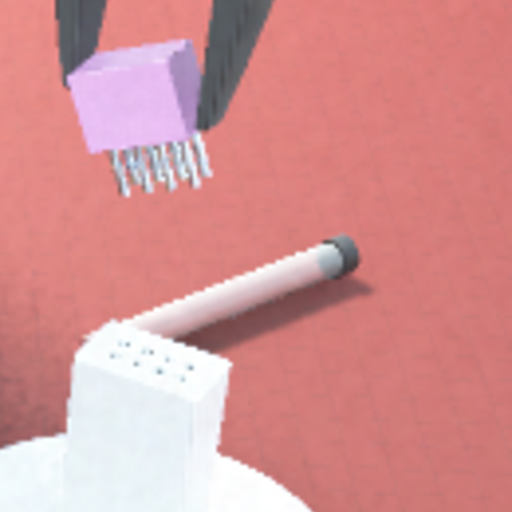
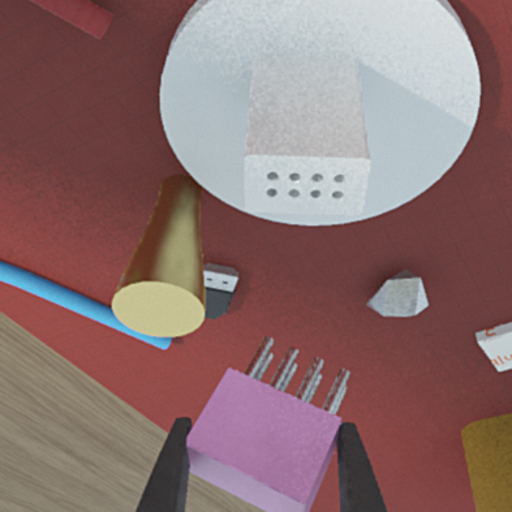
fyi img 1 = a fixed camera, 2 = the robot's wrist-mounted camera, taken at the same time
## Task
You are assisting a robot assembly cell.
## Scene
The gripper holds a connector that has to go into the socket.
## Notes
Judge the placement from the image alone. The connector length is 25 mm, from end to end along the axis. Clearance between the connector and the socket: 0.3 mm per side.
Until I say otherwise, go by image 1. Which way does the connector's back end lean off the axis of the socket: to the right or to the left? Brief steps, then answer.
Leading end at [165, 184]
20 mm back along its center line: [136, 84]
If it were straight, that would be at [178, 87]
The difference has a component of 41.7 px to the left
At about 5.38 px/mm, that's 41.7 / 5.38 = 7.8 mm
Its back end leans asin(7.8 / 20) = 23° that way, so its leading end points to the right
Answer: Left

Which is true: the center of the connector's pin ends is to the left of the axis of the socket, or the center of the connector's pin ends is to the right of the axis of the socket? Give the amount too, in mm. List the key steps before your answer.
Leading end at [165, 184], socket at [152, 360]
Gap along the axis ≈ 42.4 mm
Pushed straight in, it lands at [140, 372]
Its miss has a component of 10.6 px to the left
Scale that way ≈ 4.93 px/mm
Offset = 10.6 / 4.93 = 2.2 mm
Answer: Left, 2.2 mm

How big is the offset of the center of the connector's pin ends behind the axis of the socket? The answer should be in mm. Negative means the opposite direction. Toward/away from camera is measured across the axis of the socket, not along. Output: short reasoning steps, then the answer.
Image 1: leading end at [165, 184], socket at [152, 360]
Image 2: leading end at [305, 362], socket at [305, 186]
Let g be the gap along the axis, d the offset away from image 1's camera, and s the offset to the right in image 1
s ≈ -2.2 mm
In image 1 it looks 33.1 mm out along the axis: 0.85 g + 0.53 d = 33.1
In image 2 it looks 33.0 mm out along the axis: 0.68 g - 0.7 d - 0.22 s = 33.0
Solving: g = 42.3 mm, d = -5.4 mm
Answer: -5.4

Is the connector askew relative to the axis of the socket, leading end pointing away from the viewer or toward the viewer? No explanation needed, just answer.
Toward
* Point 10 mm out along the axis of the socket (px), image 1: [158, 317]
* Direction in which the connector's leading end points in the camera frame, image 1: [0.29, 0.83, 0.48]
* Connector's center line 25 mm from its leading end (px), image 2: [243, 485]
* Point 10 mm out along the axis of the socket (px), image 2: [305, 217]
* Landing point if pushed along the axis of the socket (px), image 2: [303, 204]
